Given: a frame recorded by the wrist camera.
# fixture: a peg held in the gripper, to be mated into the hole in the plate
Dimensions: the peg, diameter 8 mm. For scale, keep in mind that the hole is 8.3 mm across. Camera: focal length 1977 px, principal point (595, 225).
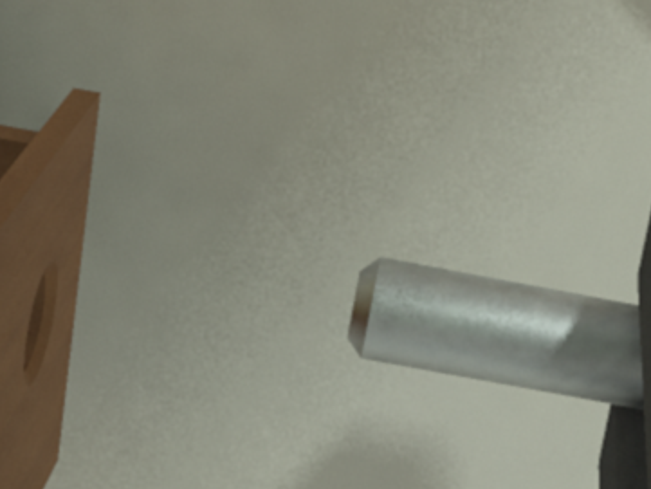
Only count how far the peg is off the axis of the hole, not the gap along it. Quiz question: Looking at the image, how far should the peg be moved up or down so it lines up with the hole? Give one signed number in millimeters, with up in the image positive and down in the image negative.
-5.5 mm
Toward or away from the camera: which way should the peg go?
Away from the camera
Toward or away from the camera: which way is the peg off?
Toward the camera
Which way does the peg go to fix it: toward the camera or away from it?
Away from the camera, 2.1 mm.
